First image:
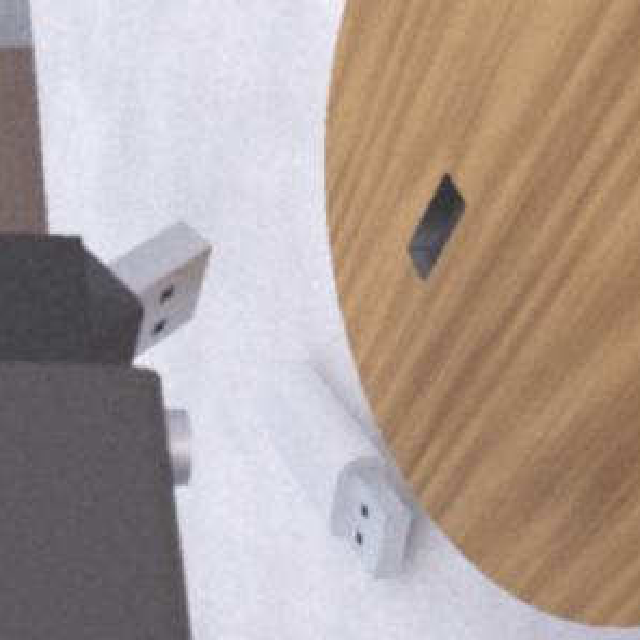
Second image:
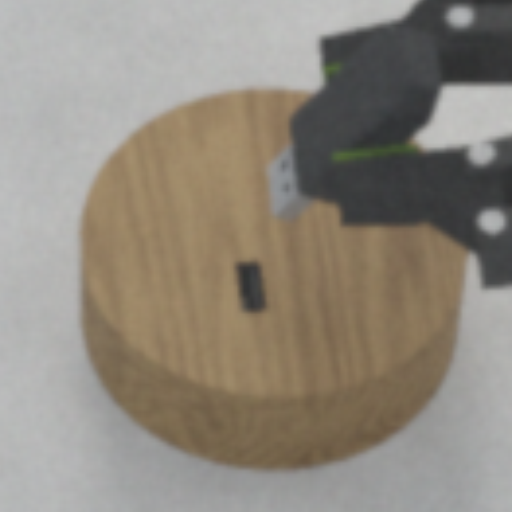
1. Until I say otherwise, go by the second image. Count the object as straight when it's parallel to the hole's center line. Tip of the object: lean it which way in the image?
Right

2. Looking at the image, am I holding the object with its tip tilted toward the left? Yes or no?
Yes

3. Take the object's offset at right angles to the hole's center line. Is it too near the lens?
No

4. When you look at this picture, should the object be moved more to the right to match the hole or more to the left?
left

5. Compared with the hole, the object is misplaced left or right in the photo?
Right
